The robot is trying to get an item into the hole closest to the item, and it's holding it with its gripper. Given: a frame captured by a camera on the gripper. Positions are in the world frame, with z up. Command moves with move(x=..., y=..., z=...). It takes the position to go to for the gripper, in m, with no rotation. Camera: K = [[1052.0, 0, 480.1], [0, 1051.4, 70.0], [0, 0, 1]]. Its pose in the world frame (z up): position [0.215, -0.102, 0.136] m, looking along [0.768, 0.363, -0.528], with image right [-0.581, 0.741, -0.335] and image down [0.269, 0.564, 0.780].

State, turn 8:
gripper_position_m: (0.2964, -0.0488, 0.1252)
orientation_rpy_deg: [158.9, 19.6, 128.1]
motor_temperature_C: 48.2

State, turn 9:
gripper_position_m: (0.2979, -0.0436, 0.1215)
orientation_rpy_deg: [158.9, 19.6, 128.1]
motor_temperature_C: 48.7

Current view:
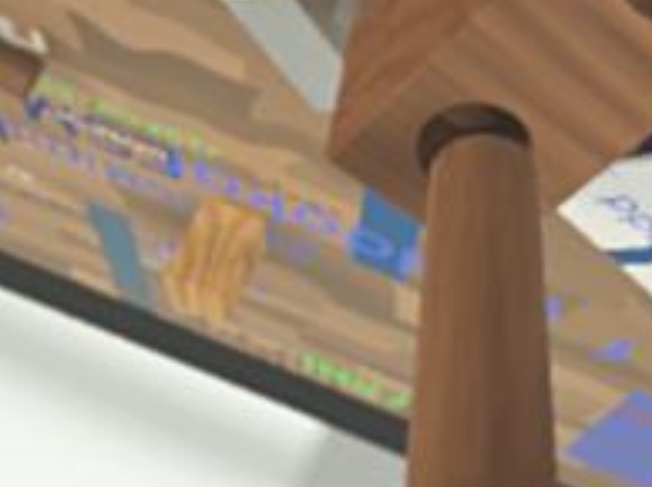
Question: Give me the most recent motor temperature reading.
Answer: 48.7 C
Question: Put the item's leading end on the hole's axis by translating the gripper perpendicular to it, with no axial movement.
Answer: move(x=0.3013, y=-0.0419, z=0.1235)
